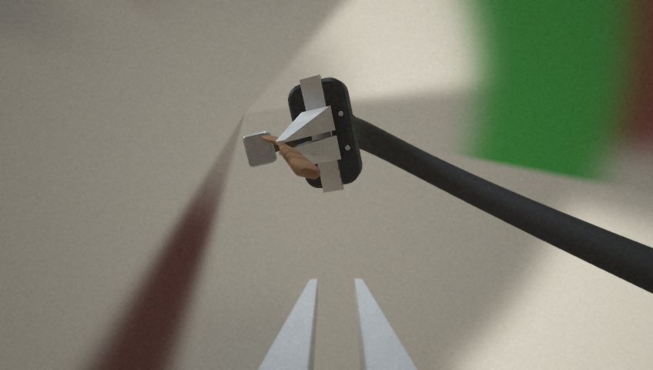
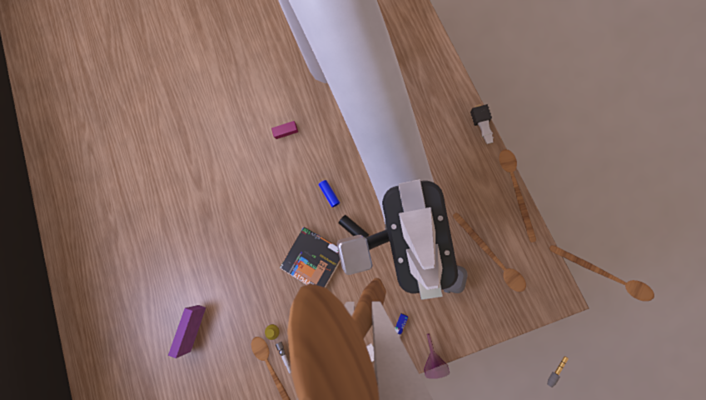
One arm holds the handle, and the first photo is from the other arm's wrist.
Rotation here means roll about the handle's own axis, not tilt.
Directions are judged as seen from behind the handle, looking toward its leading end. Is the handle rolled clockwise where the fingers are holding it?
No
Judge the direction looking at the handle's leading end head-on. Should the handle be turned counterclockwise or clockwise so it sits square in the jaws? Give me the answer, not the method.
Counterclockwise
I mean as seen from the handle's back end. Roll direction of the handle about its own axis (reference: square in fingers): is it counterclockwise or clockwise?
Counterclockwise
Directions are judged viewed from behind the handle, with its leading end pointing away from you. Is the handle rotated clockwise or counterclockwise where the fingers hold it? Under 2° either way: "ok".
Counterclockwise
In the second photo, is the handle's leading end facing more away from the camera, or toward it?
Away
